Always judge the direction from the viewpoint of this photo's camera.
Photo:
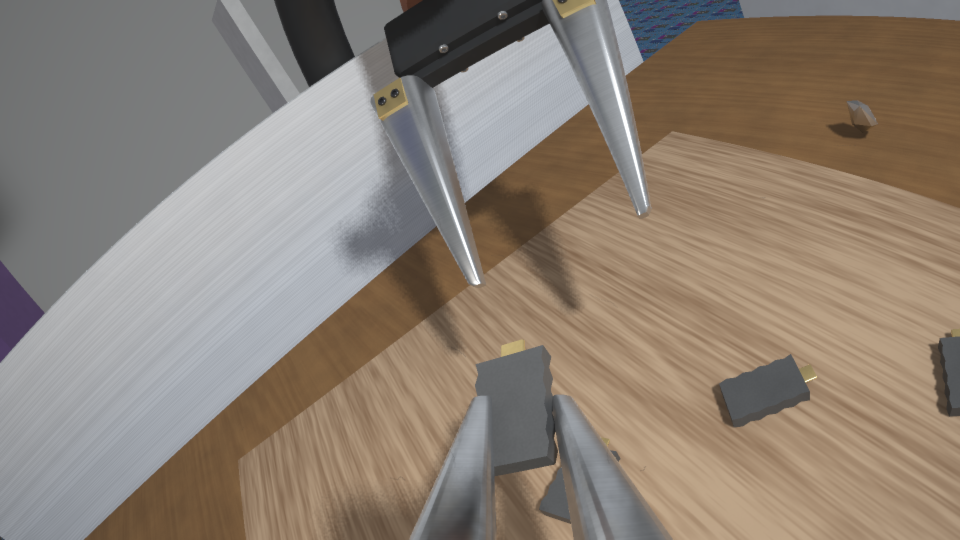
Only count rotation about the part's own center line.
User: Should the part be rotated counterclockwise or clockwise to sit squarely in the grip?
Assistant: clockwise
